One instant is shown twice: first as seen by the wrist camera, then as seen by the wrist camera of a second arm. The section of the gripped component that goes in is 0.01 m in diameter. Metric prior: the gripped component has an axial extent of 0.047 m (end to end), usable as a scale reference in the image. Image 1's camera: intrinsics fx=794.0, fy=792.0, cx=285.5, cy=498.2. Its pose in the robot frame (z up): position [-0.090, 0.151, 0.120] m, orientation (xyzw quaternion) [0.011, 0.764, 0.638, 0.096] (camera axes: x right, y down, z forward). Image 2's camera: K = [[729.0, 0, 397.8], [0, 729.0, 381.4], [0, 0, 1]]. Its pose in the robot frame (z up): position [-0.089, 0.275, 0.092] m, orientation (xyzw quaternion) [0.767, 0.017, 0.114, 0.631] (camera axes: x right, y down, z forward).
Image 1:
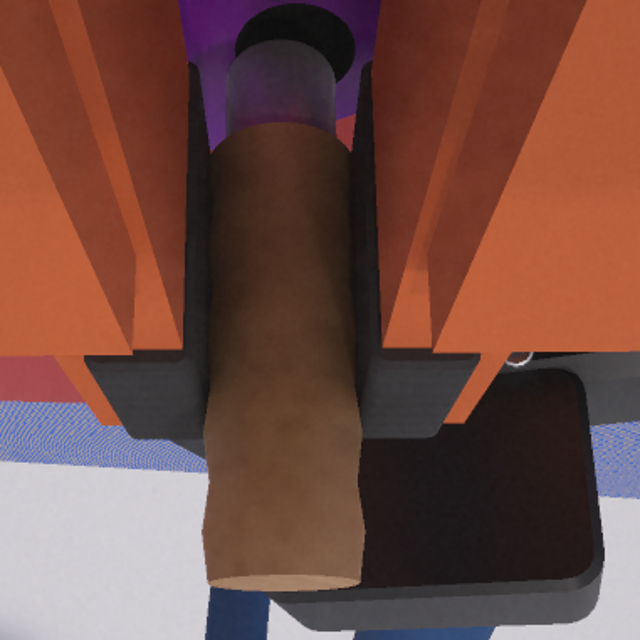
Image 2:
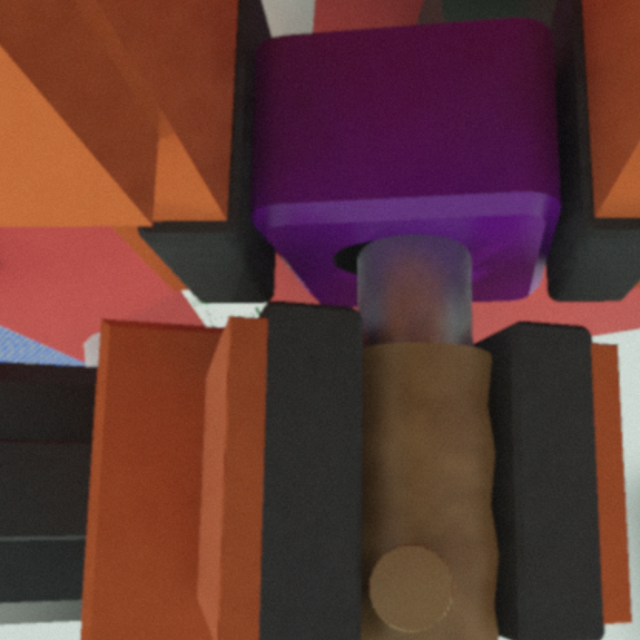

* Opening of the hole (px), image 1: (295, 53)
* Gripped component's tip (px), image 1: (280, 79)
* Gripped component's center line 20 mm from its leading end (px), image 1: (281, 278)
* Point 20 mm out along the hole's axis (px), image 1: (297, 257)
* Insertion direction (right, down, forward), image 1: [-0.01, -0.97, 0.23]
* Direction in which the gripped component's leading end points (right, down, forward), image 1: [-0.01, -0.98, 0.21]
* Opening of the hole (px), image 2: (390, 260)
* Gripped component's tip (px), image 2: (414, 254)
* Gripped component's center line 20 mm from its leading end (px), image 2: (417, 481)
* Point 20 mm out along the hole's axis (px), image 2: (391, 479)
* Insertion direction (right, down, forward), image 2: [0.00, -0.99, 0.17]
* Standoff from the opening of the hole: 0.2 mm
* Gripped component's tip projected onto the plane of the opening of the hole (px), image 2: (414, 252)
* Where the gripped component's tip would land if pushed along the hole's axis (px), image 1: (280, 77)
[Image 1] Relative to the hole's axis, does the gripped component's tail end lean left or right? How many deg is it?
0°
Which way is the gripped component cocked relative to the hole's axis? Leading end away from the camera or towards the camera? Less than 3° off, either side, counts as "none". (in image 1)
none
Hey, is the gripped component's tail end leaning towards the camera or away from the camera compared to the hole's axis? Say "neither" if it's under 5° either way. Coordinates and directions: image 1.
neither
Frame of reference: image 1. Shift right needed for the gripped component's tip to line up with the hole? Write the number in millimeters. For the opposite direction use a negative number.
+1.3
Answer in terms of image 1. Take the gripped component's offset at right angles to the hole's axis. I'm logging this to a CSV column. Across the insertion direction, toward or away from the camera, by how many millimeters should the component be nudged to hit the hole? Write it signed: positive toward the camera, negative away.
2.8
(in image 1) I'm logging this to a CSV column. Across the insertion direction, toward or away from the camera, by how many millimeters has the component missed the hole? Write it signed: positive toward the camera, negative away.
-2.8
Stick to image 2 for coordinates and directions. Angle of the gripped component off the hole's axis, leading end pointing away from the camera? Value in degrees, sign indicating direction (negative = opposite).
+1
